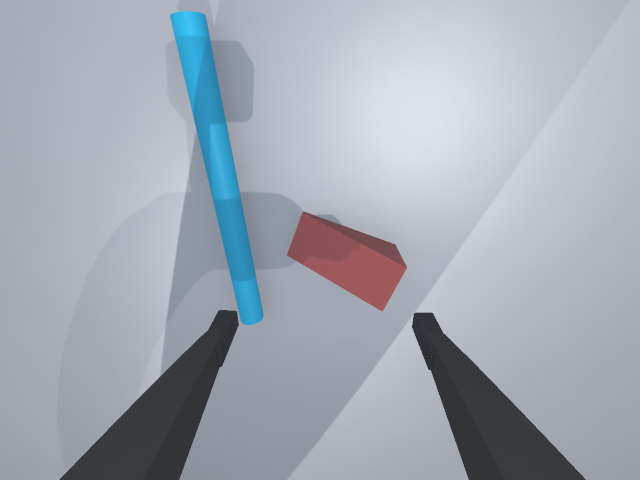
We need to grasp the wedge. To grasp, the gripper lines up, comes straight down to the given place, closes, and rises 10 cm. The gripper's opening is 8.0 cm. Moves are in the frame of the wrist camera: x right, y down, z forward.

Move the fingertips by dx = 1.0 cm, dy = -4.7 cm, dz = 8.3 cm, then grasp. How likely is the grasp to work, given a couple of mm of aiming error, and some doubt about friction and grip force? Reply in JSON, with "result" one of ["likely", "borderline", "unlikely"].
{"result": "unlikely"}

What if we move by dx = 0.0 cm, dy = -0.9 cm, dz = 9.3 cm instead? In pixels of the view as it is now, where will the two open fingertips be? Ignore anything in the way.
[271, 275] and [375, 276]

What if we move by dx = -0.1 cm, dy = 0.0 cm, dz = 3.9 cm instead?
[254, 301] and [391, 302]

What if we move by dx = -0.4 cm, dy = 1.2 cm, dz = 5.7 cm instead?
[255, 313] and [378, 315]

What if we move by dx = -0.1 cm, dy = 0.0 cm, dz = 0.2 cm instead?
[238, 316] and [409, 318]

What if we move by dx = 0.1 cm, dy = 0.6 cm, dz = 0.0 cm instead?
[241, 331] and [415, 333]

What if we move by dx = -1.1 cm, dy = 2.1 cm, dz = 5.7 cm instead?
[245, 328] and [369, 330]

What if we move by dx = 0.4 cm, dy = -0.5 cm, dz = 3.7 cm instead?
[262, 293] and [399, 294]
